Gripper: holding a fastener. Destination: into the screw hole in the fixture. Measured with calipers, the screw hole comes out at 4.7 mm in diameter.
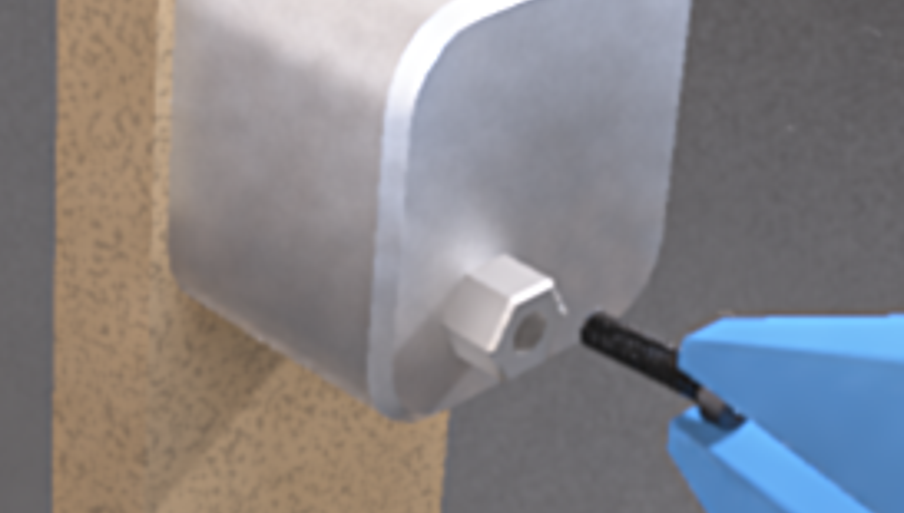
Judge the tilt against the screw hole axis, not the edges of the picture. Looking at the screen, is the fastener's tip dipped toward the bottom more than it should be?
Yes
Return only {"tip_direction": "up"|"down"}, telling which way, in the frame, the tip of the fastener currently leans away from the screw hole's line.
{"tip_direction": "down"}
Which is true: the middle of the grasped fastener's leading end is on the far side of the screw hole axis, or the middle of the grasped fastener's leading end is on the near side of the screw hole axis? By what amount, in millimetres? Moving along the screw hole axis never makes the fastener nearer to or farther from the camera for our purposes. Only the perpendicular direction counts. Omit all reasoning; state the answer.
Near side, 3 mm
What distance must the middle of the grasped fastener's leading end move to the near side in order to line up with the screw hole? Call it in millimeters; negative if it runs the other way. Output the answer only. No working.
-3
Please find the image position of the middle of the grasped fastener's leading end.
x=590, y=327
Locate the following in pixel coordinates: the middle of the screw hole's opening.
x=529, y=332
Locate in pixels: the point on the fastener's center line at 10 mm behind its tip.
x=673, y=368
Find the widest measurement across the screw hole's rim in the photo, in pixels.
48 px
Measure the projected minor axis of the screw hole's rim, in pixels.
26 px
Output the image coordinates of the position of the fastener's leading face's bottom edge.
x=581, y=345
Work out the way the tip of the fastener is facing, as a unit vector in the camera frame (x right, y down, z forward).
[-0.73, -0.36, 0.58]
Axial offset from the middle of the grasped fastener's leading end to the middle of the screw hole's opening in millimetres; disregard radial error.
8 mm
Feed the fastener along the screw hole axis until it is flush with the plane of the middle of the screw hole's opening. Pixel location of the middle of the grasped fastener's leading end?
x=532, y=294
